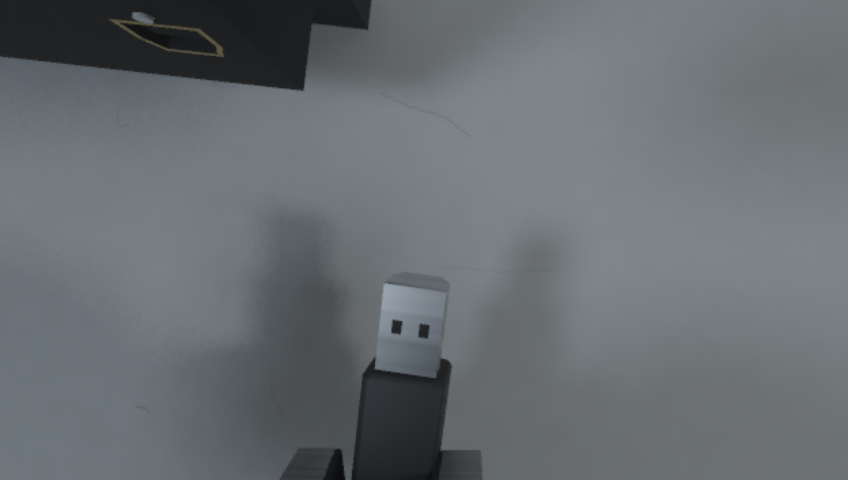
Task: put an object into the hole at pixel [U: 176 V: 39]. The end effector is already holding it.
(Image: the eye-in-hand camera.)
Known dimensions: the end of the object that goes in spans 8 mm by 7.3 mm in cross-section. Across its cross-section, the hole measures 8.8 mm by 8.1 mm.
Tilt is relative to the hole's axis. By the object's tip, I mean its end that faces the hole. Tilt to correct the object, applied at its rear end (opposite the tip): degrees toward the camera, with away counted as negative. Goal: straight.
10.6°

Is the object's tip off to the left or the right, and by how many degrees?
The left, 1.9°

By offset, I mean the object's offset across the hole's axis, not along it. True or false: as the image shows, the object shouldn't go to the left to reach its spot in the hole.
False

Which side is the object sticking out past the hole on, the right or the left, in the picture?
right
